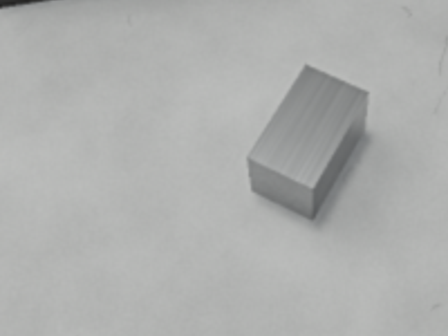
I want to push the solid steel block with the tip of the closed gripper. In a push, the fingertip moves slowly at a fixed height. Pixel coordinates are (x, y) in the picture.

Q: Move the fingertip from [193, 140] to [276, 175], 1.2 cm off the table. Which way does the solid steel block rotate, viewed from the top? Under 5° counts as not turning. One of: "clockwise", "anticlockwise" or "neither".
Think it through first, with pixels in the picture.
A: In the picture, it goes mostly right.
The center of mass is at [309, 142].
The push's line passes below the center of mass.
Pushing right, below the center of mass, turns it counterclockwise.
Answer: anticlockwise
